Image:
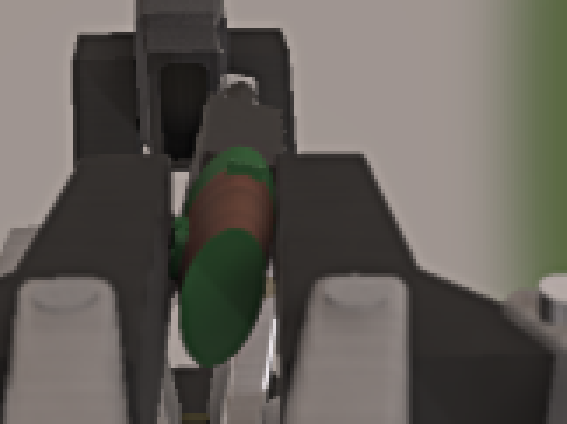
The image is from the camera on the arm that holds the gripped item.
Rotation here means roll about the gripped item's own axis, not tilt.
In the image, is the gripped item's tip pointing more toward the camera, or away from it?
away

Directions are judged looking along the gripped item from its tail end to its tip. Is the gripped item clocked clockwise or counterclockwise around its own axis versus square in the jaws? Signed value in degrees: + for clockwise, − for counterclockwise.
14

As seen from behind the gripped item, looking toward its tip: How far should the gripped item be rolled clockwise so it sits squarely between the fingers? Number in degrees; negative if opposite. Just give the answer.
-14

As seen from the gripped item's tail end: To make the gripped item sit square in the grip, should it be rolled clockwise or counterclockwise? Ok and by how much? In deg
14 deg counterclockwise
